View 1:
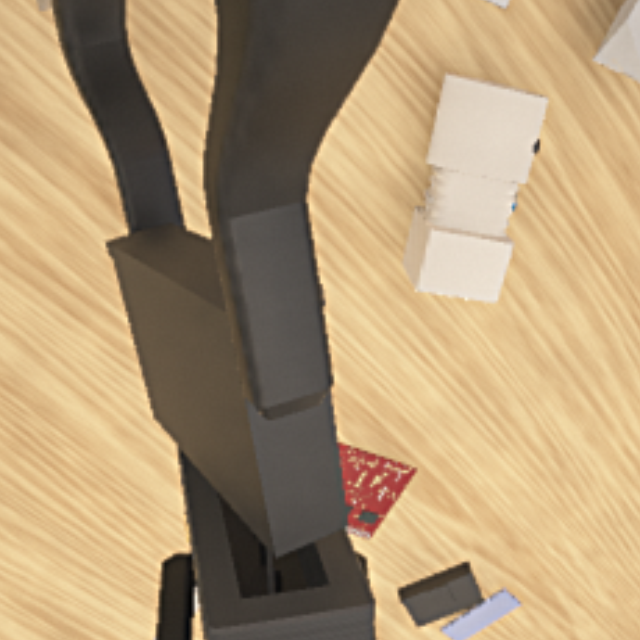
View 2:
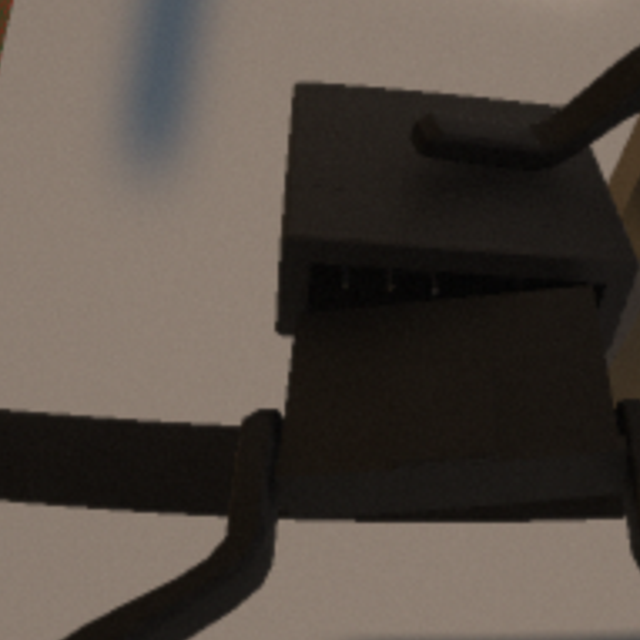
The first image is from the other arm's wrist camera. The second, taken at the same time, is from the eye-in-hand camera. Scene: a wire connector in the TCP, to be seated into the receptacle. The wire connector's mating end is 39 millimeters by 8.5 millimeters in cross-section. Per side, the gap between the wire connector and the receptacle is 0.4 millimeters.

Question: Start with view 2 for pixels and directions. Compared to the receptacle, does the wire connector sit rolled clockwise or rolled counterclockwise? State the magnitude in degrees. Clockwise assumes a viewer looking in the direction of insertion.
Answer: counterclockwise, 16°

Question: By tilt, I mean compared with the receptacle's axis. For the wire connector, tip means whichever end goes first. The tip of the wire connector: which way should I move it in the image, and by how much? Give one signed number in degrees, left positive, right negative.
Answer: 5°

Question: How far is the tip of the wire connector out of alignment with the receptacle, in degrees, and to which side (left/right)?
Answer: 5 degrees, right

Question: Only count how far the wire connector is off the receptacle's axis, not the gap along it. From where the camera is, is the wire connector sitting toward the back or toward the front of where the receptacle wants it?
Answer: back

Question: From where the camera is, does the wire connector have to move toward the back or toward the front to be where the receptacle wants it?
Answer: front

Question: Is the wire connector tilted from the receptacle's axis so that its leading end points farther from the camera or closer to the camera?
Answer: closer

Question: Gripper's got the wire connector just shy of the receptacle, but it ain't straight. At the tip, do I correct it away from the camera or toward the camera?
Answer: Away

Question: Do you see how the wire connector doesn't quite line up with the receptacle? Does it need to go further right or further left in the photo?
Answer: It needs to go further right.

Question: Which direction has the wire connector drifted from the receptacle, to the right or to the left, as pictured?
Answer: It has drifted to the left.

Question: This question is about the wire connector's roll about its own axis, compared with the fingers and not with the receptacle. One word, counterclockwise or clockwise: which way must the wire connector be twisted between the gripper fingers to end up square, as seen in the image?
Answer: clockwise

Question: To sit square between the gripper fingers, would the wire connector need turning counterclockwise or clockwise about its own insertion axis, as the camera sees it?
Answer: Clockwise
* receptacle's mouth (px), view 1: (254, 483)
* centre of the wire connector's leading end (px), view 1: (236, 465)
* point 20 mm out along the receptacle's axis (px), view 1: (243, 331)
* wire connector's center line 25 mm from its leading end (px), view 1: (194, 269)
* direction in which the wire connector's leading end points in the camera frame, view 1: [0.18, 0.82, 0.54]
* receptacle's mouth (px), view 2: (457, 300)
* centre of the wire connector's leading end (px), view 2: (446, 320)
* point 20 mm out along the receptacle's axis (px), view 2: (474, 409)
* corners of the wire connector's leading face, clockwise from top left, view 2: (296, 312), (592, 283), (592, 328), (310, 354)
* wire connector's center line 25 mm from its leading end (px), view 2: (450, 477)
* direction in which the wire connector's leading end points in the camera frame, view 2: [0.00, -0.74, 0.67]
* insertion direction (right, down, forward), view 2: [-0.07, -0.67, 0.74]
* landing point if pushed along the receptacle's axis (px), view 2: (445, 310)
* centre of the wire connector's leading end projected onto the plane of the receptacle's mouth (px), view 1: (237, 479)
